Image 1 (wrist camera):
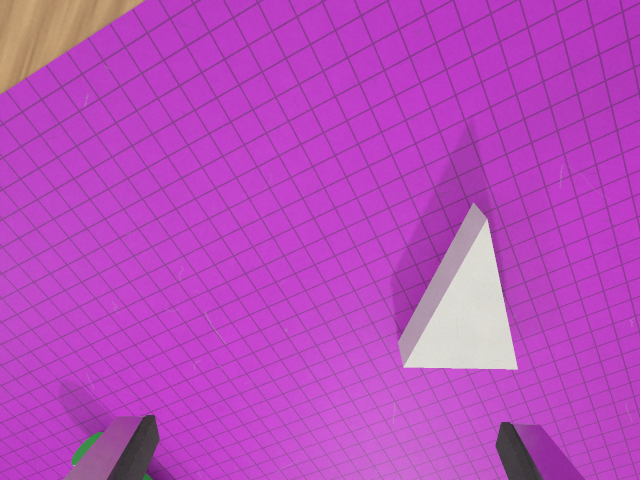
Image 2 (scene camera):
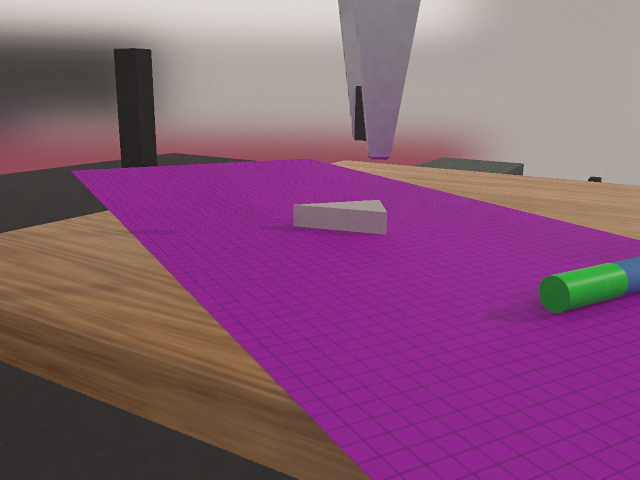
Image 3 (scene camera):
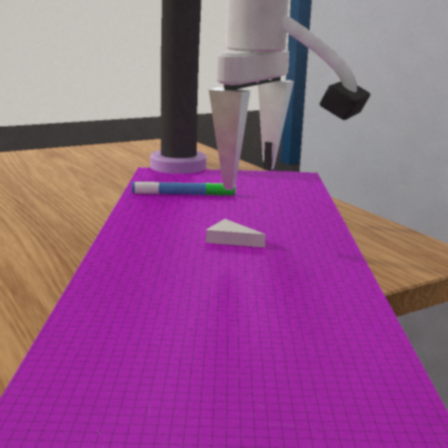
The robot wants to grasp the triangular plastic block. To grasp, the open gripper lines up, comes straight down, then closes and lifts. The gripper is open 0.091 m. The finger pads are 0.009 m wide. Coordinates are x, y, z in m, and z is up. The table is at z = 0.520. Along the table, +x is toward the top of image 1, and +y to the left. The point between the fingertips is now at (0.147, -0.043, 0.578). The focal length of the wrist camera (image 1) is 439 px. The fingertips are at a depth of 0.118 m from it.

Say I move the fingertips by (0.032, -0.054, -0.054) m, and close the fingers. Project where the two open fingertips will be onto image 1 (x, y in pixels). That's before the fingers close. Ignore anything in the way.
(352, 237) and (618, 240)

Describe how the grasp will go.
It's held firmly, and lifts cleanly.

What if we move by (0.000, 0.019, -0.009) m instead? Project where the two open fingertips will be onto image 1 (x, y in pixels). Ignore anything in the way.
(104, 400) and (420, 406)

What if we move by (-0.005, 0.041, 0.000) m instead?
(13, 435) and (342, 442)

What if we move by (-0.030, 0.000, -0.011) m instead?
(185, 466) and (468, 472)

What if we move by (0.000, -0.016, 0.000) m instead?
(215, 426) and (556, 433)
